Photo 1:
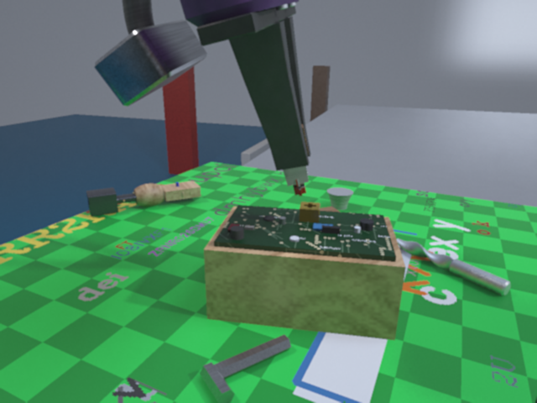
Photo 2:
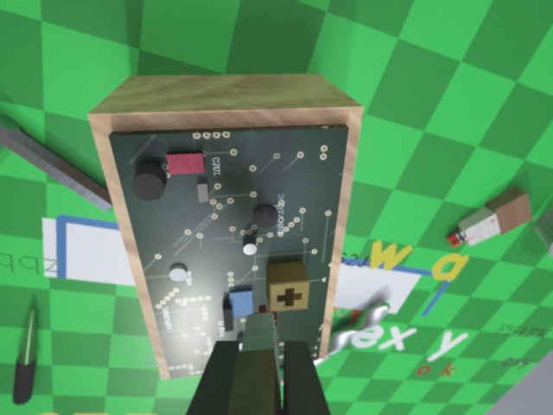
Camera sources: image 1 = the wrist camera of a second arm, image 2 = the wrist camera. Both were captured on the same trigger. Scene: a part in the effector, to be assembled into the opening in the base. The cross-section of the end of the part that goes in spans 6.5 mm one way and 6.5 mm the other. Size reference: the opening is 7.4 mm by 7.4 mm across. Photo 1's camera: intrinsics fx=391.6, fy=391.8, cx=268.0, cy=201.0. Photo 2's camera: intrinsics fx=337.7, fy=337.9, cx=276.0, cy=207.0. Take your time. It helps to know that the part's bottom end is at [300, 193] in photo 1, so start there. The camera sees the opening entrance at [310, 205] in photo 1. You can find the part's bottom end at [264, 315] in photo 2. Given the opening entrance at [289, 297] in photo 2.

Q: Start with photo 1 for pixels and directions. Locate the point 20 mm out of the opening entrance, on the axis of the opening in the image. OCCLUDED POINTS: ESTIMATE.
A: [311, 173]
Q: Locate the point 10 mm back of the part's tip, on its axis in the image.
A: [297, 177]
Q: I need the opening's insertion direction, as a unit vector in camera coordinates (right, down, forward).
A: [-0.01, 0.94, 0.34]
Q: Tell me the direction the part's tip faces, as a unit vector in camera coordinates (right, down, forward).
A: [0.24, 0.87, 0.42]
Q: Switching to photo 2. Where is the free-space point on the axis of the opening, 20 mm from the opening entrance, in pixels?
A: [304, 359]
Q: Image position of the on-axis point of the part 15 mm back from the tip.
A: [262, 358]
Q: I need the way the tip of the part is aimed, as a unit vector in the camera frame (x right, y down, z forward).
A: [-0.01, -0.32, 0.95]
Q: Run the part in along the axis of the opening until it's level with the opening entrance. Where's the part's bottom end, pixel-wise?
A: [260, 287]
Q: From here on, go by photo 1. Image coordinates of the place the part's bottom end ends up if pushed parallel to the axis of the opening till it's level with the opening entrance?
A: [299, 209]
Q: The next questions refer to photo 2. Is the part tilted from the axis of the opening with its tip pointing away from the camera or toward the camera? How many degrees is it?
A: Away, 14°
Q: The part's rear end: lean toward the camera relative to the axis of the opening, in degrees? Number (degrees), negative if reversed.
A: 14
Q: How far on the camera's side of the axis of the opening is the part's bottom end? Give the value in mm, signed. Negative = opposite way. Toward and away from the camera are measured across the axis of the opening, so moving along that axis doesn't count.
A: 7
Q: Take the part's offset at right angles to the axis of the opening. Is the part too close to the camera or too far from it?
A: Too close
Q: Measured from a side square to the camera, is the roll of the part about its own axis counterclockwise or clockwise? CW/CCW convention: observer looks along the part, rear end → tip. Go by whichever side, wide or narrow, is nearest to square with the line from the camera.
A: Counterclockwise
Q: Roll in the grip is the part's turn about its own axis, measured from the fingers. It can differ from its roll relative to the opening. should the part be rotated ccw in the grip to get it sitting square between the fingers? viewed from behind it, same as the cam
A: no
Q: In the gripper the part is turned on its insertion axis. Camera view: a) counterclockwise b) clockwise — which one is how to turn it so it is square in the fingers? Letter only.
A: b
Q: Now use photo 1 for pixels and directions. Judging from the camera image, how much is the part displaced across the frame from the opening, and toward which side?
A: 6 mm toward the left
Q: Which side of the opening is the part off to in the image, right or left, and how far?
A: Left, 6 mm
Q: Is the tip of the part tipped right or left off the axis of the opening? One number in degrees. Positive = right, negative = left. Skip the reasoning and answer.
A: 14
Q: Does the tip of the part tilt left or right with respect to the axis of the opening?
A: Right
